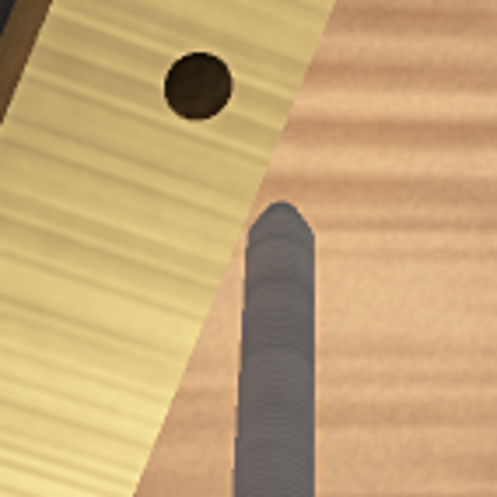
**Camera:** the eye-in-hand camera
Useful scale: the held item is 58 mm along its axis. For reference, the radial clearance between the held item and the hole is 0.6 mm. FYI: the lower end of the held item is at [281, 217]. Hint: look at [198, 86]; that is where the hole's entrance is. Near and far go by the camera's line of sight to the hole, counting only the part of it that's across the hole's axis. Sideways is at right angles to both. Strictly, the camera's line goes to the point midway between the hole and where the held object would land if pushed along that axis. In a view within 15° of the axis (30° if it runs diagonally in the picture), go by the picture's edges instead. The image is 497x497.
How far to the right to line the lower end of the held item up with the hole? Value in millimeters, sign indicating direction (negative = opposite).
-0.3
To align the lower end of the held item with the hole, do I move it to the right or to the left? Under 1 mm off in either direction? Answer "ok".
ok
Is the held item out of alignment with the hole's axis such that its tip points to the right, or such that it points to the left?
Right
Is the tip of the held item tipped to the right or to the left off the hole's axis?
Right
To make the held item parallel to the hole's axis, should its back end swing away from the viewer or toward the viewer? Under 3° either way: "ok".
Toward
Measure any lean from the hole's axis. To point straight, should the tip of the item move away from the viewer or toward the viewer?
away
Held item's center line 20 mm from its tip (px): [275, 427]
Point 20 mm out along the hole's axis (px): [242, 161]
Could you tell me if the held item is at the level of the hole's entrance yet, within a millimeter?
No
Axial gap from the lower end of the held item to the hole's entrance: 31.7 mm
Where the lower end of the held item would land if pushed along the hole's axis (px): [203, 88]
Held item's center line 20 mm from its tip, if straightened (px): [353, 336]
